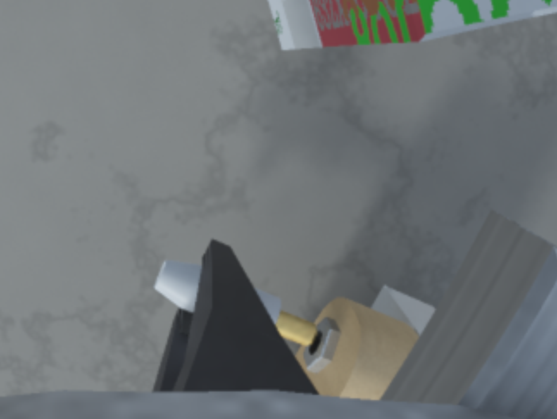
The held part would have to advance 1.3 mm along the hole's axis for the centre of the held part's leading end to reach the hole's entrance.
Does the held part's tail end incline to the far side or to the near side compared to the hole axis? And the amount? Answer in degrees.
0 degrees
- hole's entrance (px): [315, 342]
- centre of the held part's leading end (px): [313, 335]
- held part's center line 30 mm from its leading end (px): [192, 287]
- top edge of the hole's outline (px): [320, 330]
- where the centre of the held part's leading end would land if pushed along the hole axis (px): [318, 337]
